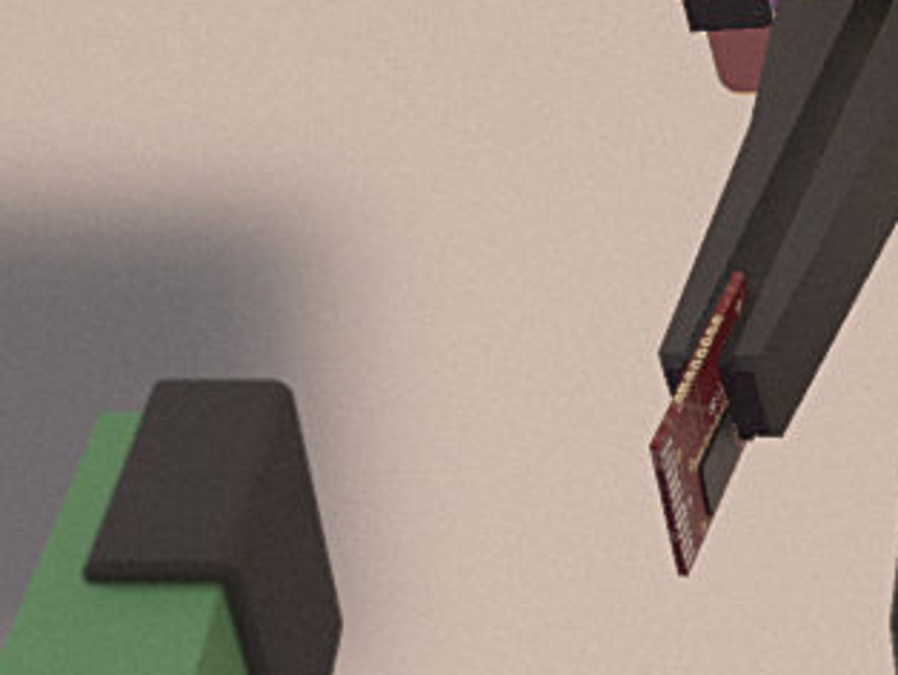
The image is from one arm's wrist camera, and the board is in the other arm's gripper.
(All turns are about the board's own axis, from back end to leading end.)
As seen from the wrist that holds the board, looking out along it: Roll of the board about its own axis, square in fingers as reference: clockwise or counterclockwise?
Counterclockwise
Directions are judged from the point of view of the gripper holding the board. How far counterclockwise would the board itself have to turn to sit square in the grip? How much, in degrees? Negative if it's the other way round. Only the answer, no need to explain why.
-6
